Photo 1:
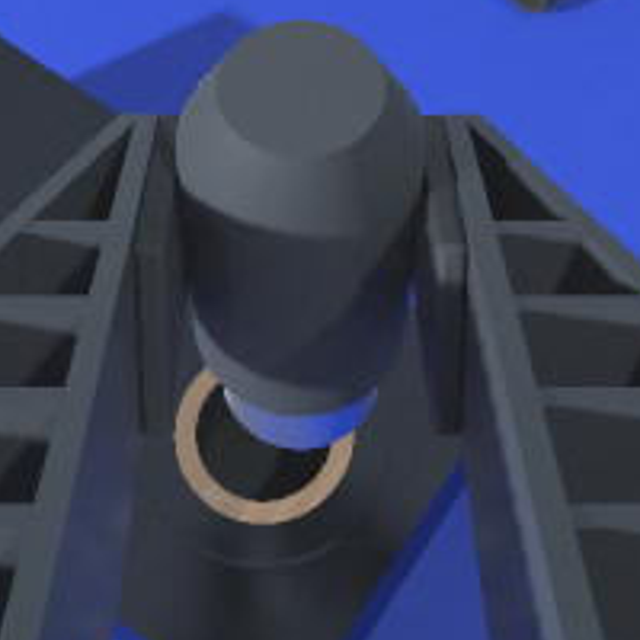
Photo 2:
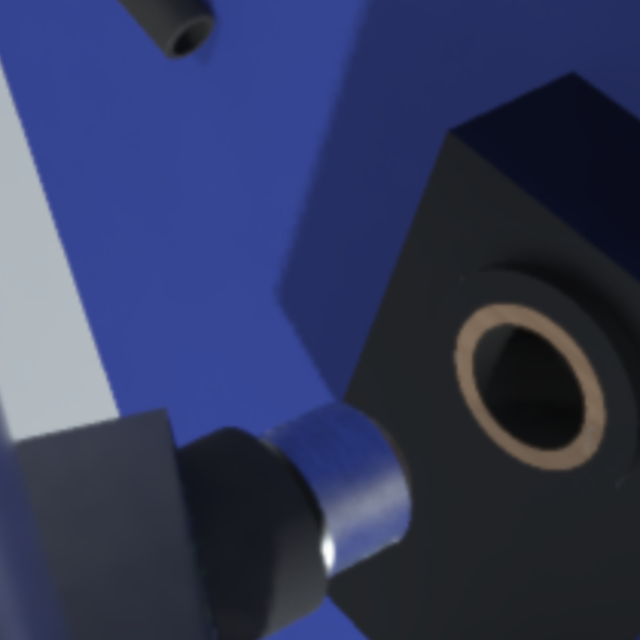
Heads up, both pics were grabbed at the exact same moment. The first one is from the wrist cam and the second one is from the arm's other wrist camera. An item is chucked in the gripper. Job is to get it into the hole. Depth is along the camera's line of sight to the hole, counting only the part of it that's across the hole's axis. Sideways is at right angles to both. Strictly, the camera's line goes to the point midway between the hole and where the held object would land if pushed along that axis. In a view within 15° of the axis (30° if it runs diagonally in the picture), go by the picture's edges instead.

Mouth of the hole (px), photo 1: x=264, y=431
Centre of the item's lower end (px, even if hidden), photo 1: x=300, y=384
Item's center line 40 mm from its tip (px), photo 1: x=300, y=156
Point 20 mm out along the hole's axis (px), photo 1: x=257, y=370
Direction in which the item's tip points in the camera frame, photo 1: [0.00, 0.67, 0.75]
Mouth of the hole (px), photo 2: x=527, y=387
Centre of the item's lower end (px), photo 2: x=376, y=463
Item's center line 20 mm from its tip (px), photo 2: x=212, y=546
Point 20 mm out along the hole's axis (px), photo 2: x=406, y=463
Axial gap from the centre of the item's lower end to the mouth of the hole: 27.6 mm
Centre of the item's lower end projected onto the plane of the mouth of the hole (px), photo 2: x=550, y=355
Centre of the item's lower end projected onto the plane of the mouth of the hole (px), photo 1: x=304, y=467
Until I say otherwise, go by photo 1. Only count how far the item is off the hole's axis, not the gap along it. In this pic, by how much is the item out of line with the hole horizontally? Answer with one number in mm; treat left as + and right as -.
-4.3 mm
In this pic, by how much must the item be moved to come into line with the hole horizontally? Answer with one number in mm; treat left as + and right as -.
+4.3 mm
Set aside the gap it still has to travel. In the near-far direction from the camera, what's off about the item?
It's too near the camera.
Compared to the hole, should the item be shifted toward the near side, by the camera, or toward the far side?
Toward the far side, 4.5 mm.
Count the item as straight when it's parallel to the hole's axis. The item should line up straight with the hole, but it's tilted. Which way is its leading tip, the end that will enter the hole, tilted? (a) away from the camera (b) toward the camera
b
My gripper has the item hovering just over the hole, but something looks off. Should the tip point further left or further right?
Further right.
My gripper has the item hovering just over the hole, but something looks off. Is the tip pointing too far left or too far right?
Too far left.
